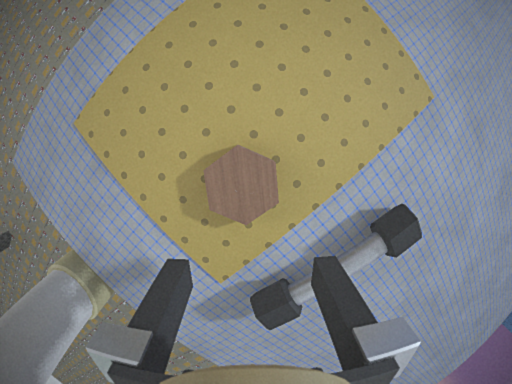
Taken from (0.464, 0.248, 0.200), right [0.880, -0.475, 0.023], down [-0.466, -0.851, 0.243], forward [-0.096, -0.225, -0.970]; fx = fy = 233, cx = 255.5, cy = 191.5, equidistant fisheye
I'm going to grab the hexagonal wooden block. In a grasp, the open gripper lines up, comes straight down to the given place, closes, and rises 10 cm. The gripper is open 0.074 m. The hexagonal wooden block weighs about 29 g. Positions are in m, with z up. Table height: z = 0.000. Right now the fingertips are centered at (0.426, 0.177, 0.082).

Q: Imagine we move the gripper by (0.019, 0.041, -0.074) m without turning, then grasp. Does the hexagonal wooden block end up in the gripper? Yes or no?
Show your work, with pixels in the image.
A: Open fingertips: (203, 177) and (290, 175)
Their height above the table: 0.008 m
Way in: clear.
The fingers overlap it by 0.009 m from their tips.
Width at the pads: 0.058 m
Once gripped, the pads press on it head-on.
Weight: about 29 g
Center of mass: (241, 184), 0.007 m horizontally from the middle of where it's gripped
The pads can hold that.
Answer: Yes

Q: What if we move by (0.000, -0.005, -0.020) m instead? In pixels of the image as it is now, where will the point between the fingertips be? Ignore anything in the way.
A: (254, 262)

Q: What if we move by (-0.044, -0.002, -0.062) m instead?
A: (208, 255)

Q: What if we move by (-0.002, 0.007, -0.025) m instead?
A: (243, 247)

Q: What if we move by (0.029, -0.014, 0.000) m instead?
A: (305, 269)

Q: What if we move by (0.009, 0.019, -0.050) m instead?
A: (249, 213)

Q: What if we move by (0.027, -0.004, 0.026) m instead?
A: (304, 285)

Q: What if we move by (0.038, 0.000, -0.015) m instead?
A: (304, 235)

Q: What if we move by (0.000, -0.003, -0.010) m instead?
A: (254, 269)
